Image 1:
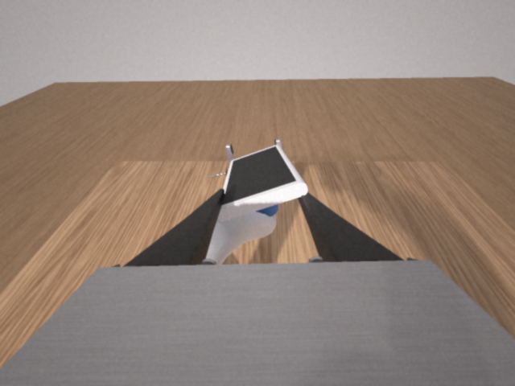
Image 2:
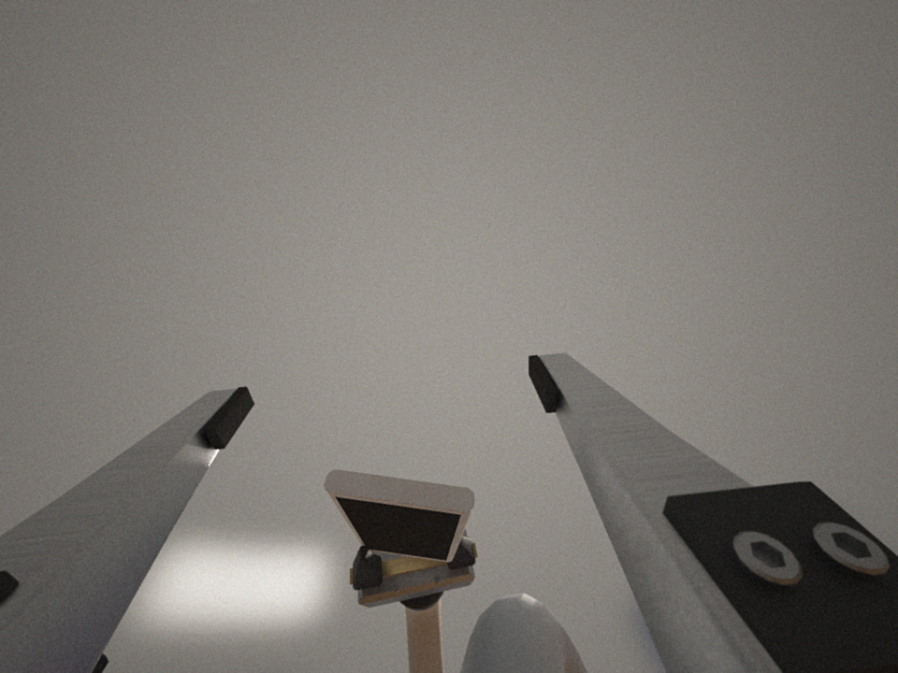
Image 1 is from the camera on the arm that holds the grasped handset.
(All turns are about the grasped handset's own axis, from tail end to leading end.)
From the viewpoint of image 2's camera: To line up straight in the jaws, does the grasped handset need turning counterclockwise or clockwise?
counterclockwise
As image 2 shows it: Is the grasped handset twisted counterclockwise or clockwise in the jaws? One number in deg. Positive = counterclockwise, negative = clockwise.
-17
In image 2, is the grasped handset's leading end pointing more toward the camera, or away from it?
toward
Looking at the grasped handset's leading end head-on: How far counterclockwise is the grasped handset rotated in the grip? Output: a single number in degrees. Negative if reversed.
-17
